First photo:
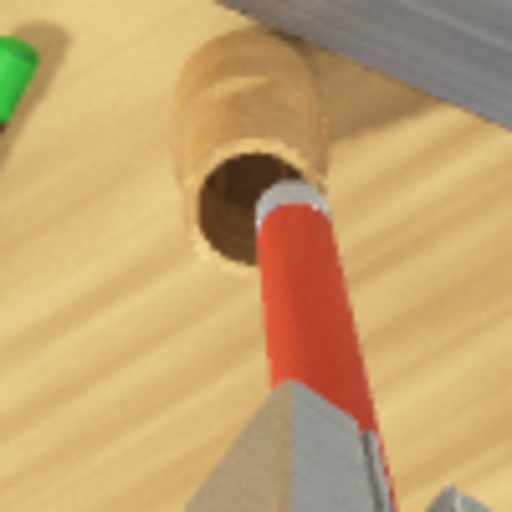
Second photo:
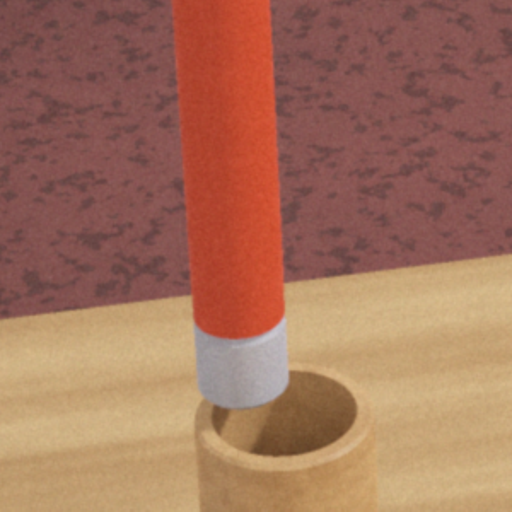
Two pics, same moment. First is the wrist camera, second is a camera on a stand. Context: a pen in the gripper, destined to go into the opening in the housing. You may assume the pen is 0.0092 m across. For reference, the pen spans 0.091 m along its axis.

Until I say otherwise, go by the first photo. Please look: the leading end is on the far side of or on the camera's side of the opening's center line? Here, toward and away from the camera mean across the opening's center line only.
far side

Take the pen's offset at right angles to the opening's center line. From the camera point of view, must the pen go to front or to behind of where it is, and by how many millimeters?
To front, 1 mm
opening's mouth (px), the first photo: [255, 209]
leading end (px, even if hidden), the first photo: [291, 214]
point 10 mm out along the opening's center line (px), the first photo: [257, 235]
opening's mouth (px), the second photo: [284, 412]
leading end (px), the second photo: [243, 389]
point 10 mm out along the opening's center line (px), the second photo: [280, 329]
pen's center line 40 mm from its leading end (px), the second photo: [223, 39]
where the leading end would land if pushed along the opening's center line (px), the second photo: [244, 404]
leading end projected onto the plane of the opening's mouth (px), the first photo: [290, 209]
